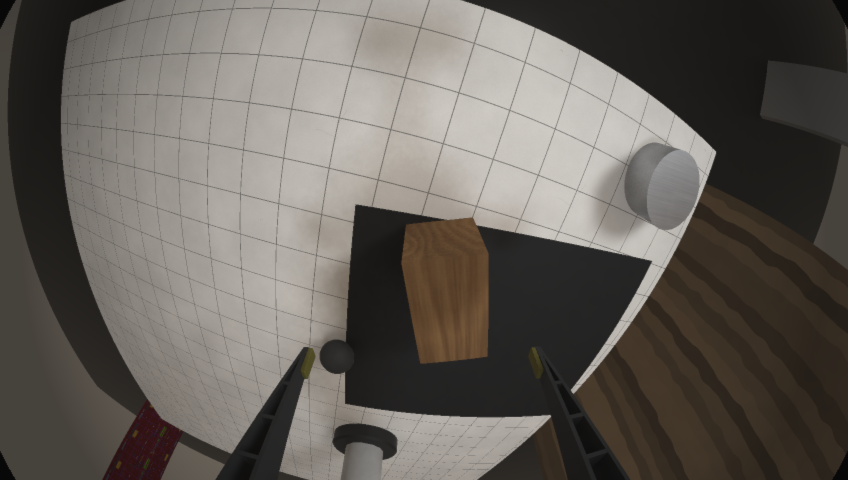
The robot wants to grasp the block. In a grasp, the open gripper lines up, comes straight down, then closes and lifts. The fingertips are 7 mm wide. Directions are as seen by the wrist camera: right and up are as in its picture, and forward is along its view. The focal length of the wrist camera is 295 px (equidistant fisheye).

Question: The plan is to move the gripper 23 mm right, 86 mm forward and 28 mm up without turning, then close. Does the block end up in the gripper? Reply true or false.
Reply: true
